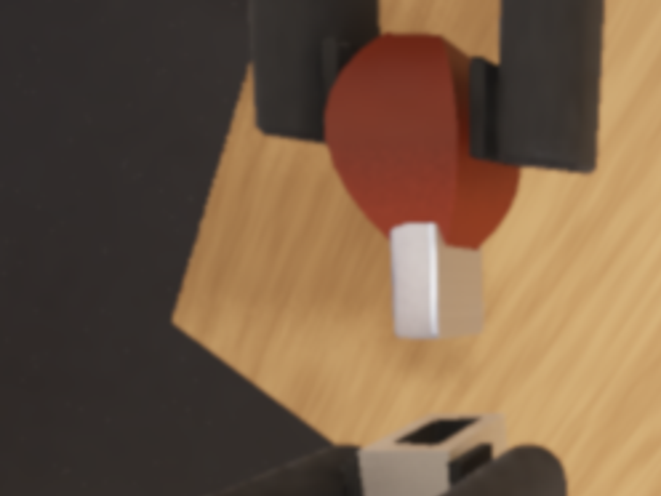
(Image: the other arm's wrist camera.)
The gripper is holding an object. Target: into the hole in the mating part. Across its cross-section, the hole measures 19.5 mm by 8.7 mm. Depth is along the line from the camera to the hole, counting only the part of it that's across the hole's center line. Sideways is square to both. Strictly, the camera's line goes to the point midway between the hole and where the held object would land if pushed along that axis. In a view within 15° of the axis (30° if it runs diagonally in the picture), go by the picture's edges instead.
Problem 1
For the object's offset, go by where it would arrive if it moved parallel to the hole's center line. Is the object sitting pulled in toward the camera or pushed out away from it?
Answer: Pulled in toward the camera, 5.2 mm.

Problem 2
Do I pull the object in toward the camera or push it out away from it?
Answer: Push it out away from the camera, 5.2 mm.

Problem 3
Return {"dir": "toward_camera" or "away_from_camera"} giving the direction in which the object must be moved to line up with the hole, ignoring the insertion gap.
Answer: {"dir": "away_from_camera"}

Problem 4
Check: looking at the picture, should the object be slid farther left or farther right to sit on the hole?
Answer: Farther left

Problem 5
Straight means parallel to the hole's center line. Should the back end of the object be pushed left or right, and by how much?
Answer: Left, 4°

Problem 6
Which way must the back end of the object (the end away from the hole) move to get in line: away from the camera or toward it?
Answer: Toward it
